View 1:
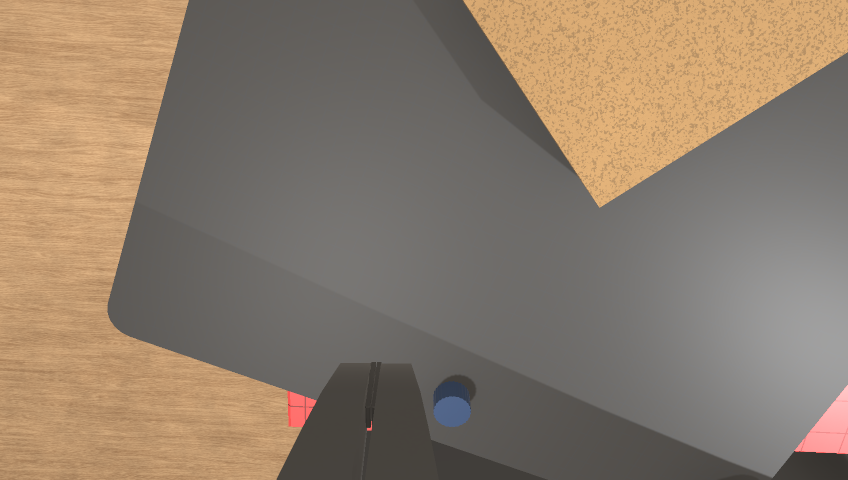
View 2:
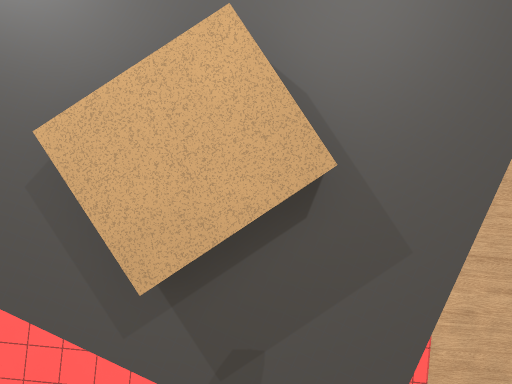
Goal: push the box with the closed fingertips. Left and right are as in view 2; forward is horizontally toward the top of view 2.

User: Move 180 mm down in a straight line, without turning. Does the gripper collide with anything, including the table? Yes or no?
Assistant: No
